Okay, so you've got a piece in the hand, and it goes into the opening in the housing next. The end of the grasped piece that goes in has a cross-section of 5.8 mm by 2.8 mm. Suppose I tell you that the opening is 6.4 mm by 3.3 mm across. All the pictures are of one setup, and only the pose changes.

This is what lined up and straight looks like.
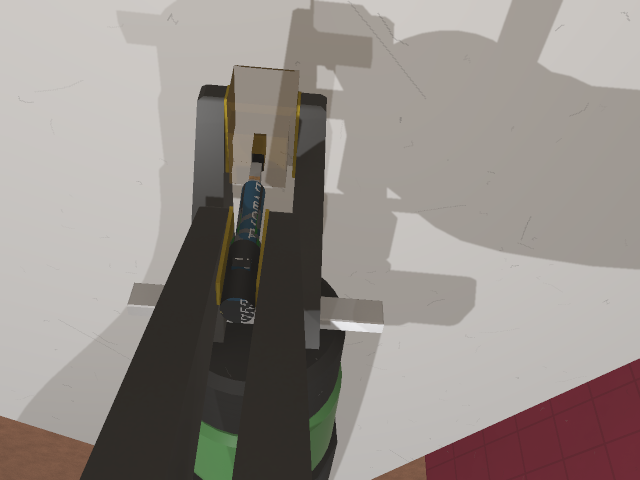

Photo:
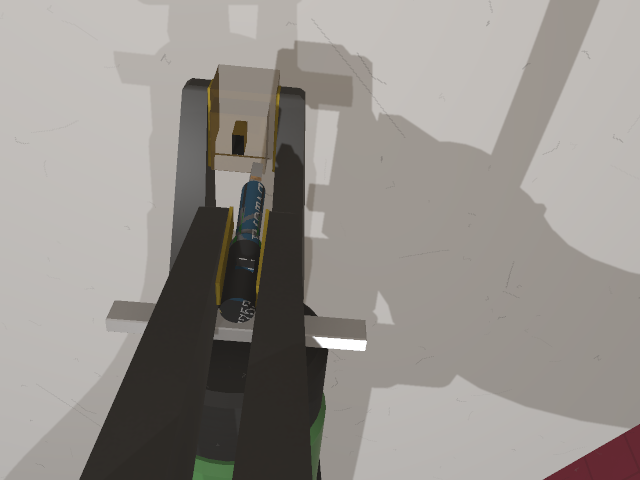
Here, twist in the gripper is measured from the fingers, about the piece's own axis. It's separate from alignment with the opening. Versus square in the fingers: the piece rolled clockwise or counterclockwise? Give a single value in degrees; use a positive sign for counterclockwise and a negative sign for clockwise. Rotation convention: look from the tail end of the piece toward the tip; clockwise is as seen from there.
-9

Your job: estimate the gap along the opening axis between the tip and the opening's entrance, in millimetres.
11.5

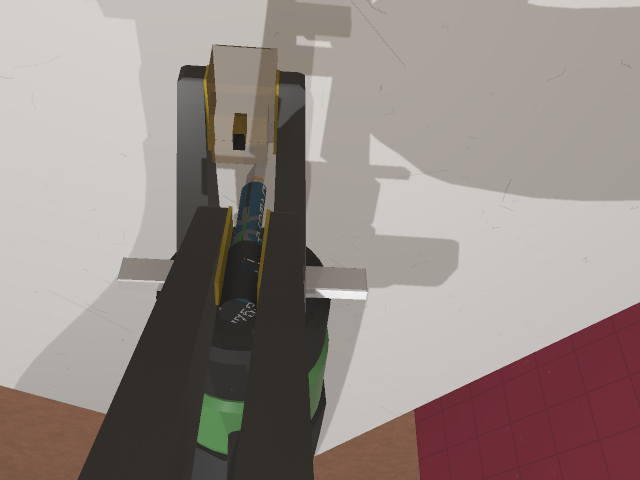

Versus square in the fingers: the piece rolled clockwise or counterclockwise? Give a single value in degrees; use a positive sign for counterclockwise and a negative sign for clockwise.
-26

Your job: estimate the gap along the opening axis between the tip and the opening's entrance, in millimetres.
10.1

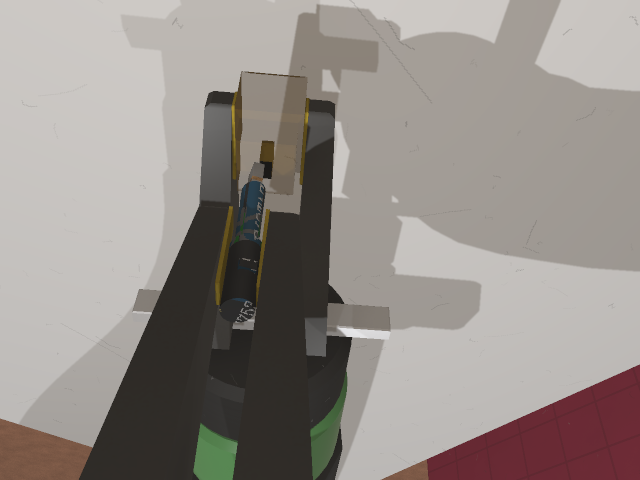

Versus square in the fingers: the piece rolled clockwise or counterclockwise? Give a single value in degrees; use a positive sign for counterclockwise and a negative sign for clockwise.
-16

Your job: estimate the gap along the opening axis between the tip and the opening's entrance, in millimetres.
0.1

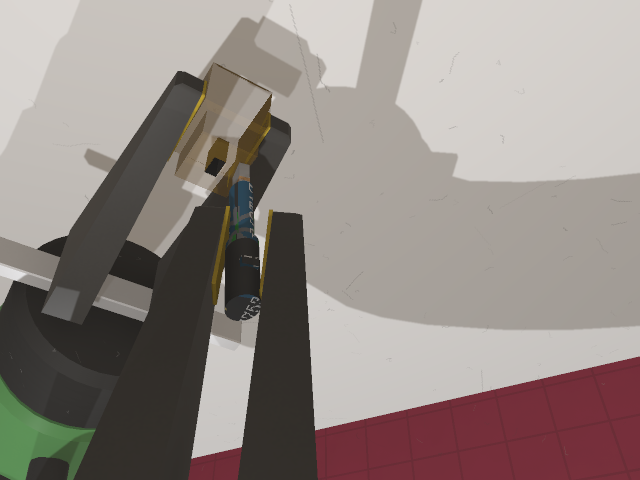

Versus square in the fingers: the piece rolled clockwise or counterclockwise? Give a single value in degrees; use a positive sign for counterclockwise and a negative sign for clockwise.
-18

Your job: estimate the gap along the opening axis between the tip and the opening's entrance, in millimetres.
0.4

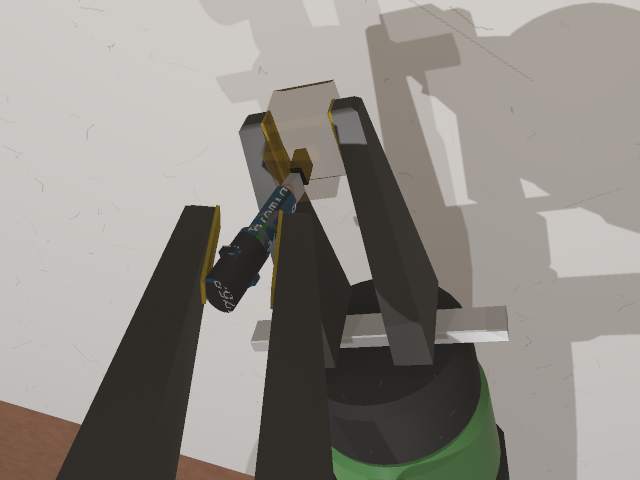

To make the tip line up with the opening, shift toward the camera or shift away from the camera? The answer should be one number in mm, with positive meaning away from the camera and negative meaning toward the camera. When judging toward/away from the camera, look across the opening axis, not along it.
0.2

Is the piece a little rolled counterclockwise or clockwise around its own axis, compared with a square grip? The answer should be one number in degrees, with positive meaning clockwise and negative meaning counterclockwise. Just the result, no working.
-21

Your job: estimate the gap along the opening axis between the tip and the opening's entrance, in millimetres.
2.1

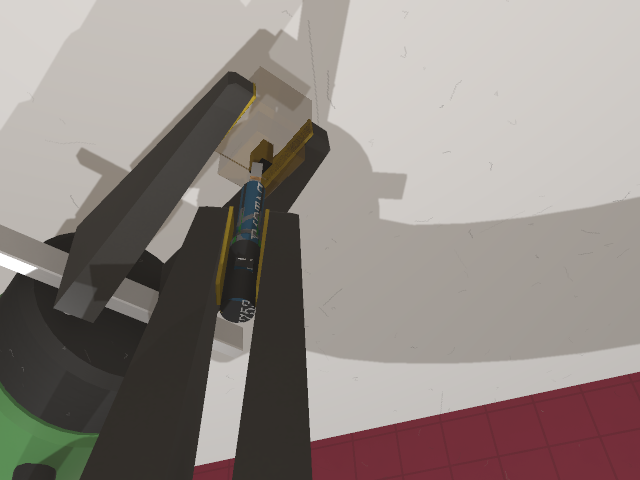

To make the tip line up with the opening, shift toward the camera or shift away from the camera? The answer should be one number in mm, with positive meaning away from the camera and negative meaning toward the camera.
0.7

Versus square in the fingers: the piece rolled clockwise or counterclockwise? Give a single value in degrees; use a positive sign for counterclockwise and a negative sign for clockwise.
-7

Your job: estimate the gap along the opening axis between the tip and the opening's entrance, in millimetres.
1.8

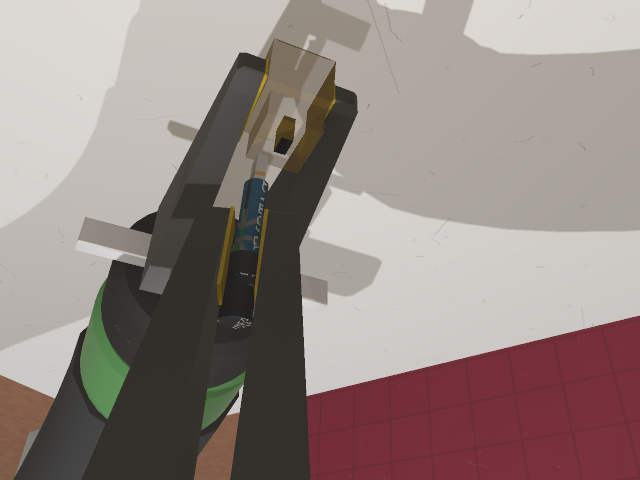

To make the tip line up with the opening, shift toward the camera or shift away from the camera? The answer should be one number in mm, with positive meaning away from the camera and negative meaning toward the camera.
1.4

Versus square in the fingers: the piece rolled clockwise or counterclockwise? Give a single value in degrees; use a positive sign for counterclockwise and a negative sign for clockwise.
-16

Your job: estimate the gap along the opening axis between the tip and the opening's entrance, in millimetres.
6.7
